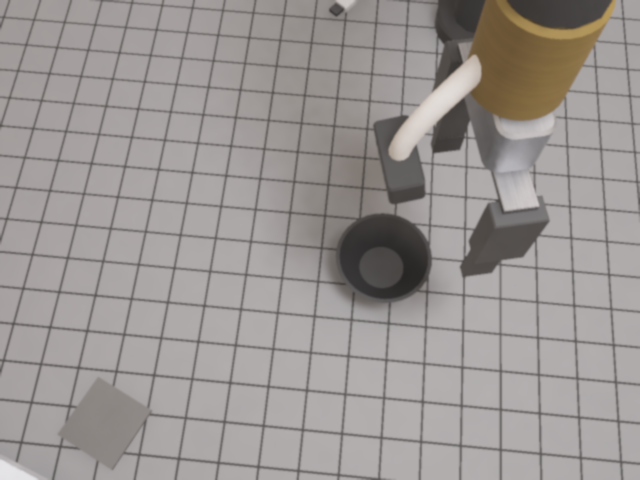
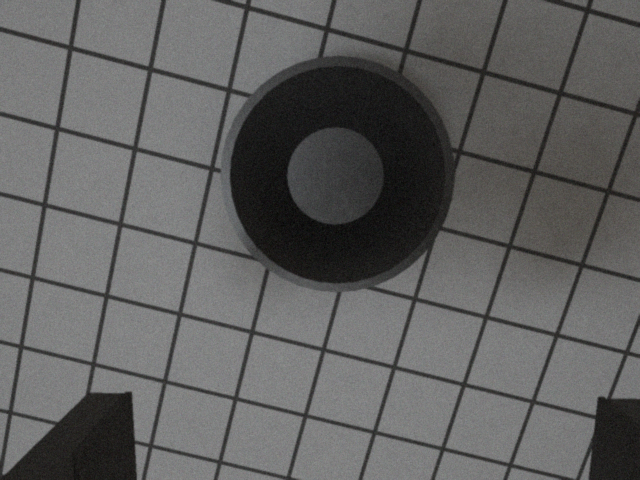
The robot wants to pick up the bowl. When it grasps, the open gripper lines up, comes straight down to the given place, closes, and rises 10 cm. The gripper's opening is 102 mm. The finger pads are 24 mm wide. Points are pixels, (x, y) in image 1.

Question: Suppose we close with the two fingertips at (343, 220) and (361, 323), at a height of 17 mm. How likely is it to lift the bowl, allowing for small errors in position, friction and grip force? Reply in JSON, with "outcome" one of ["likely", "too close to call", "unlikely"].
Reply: {"outcome": "too close to call"}
